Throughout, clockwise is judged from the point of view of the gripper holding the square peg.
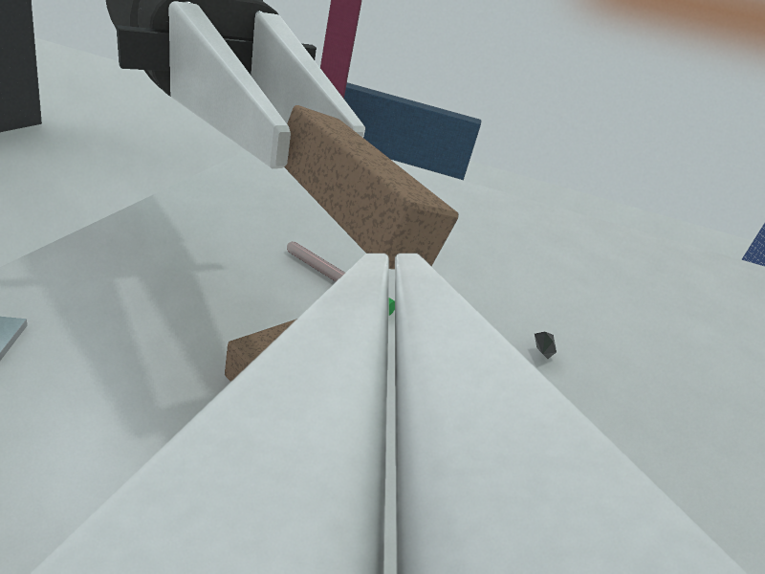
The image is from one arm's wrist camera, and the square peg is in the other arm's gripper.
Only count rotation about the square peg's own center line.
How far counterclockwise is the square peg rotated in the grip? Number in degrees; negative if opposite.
+15
